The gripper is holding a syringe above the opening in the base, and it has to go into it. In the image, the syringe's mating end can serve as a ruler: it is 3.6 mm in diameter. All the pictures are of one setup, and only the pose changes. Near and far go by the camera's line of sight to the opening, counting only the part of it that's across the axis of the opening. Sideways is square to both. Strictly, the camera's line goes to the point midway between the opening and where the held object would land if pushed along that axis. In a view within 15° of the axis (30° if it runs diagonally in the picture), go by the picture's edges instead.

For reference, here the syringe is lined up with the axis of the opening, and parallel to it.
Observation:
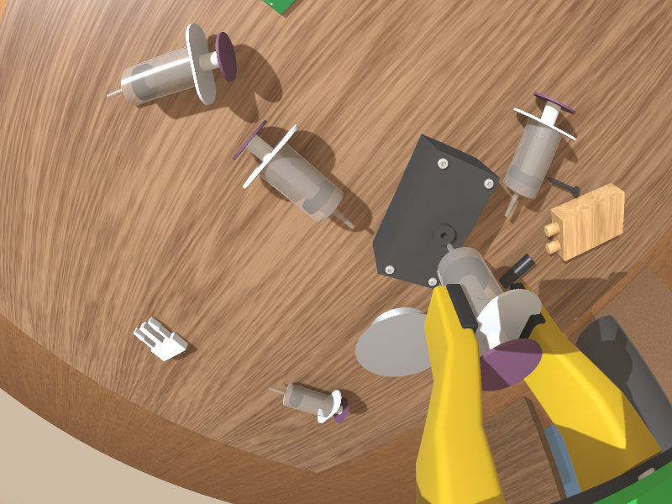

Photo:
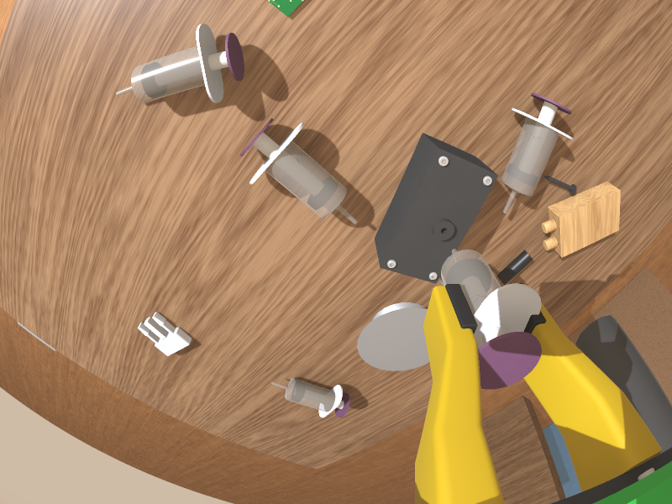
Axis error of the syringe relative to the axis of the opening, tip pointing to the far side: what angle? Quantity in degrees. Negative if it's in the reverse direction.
5

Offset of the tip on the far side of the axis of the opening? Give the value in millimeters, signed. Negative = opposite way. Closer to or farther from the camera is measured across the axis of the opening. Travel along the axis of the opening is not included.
2.7
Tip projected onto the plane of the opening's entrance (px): (445, 234)
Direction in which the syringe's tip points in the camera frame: [0.06, -0.49, 0.87]
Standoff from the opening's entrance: 17.8 mm

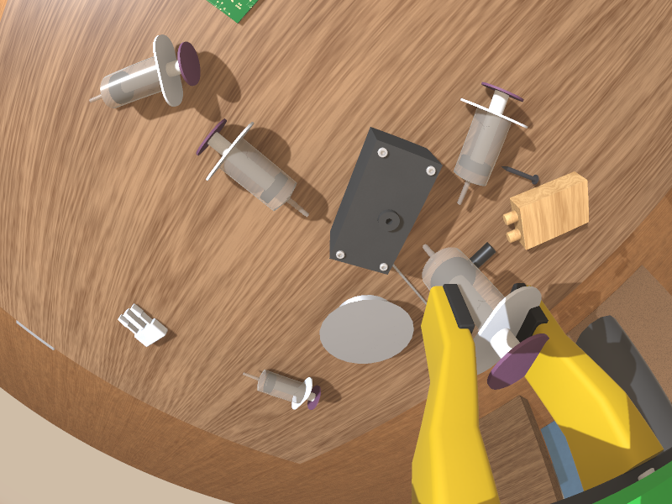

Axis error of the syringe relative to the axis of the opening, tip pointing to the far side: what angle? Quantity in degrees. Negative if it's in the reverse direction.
-7
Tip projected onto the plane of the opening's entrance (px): (414, 220)
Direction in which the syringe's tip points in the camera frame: [-0.26, -0.54, 0.80]
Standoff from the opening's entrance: 29.1 mm

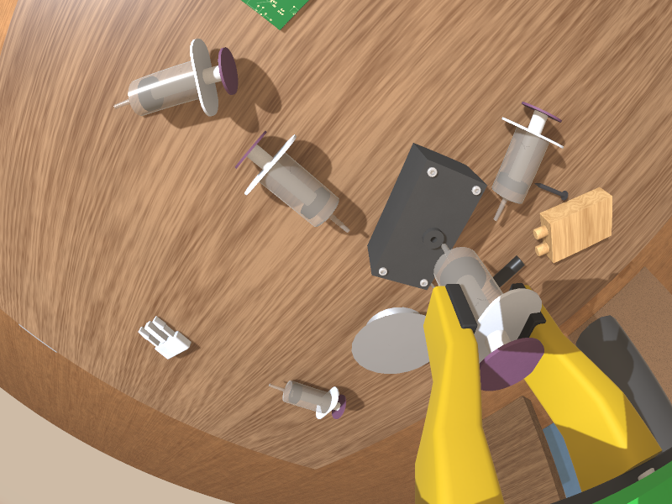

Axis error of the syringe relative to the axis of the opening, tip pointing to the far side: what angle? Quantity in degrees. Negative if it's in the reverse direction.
-2

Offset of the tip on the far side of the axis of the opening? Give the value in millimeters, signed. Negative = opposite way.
-7.5
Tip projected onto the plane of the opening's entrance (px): (434, 227)
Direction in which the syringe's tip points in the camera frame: [-0.06, -0.55, 0.84]
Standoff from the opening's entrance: 20.1 mm

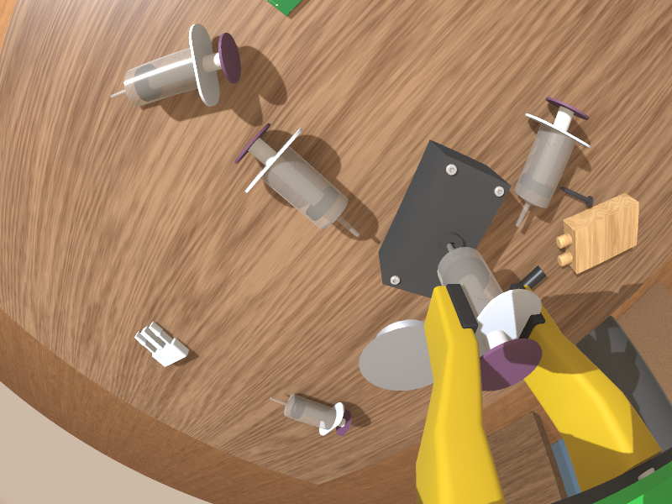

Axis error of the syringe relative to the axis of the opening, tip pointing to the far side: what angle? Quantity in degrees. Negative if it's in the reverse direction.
-3
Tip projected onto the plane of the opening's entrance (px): (449, 245)
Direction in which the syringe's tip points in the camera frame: [0.00, -0.55, 0.84]
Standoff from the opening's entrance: 0.2 mm

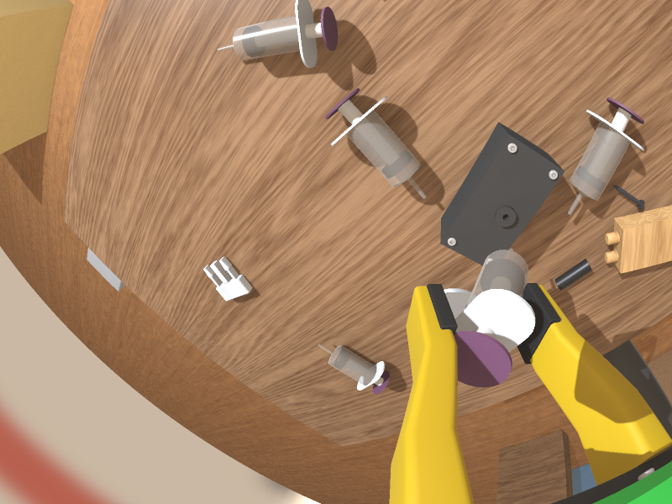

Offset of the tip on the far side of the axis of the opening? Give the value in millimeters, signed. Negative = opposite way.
7.5
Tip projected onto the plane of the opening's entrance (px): (505, 228)
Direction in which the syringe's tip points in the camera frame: [0.55, -0.50, 0.67]
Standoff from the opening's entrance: 24.4 mm

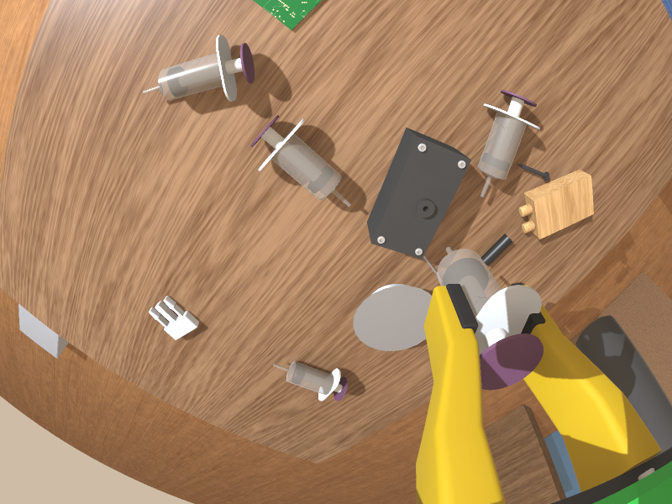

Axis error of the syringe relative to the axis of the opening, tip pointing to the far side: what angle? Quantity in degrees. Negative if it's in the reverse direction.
0

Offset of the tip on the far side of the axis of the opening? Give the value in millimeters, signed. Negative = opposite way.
1.0
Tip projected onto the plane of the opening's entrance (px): (425, 210)
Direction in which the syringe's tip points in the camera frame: [0.00, -0.51, 0.86]
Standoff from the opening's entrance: 52.5 mm

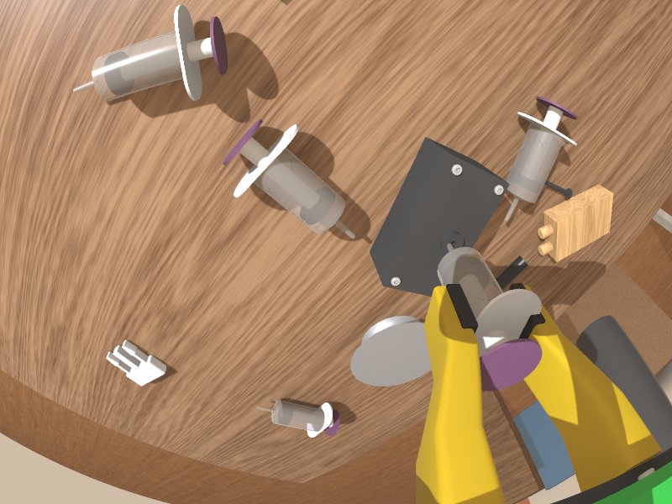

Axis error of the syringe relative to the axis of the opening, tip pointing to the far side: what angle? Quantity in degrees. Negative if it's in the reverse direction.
5
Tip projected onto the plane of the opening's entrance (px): (448, 245)
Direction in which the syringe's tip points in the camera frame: [0.00, -0.55, 0.84]
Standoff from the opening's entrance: 0.7 mm
